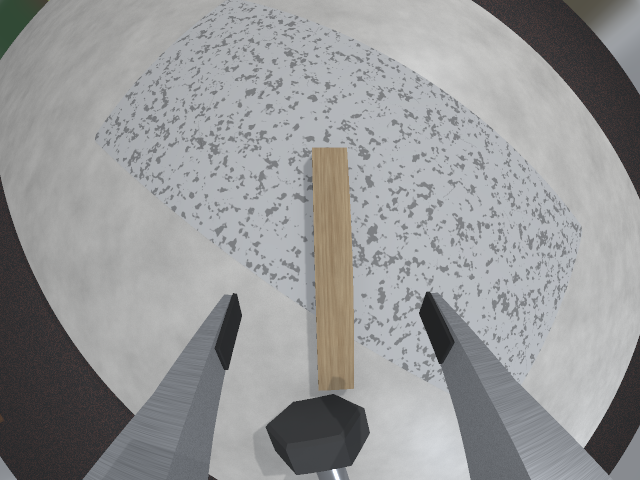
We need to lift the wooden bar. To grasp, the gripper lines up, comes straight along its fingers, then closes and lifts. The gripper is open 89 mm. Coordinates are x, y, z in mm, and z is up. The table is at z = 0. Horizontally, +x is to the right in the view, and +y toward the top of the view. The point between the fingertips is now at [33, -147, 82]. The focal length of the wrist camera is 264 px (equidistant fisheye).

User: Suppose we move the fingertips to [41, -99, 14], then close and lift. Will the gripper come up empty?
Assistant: No

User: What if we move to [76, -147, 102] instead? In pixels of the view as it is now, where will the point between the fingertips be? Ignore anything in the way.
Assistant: [437, 308]

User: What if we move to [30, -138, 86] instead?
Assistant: [327, 288]

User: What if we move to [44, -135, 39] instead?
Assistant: [345, 277]

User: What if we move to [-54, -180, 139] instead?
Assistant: [100, 401]

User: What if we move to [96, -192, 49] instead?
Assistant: [424, 360]

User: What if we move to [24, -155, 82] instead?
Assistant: [314, 322]

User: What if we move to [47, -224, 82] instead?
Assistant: [357, 438]
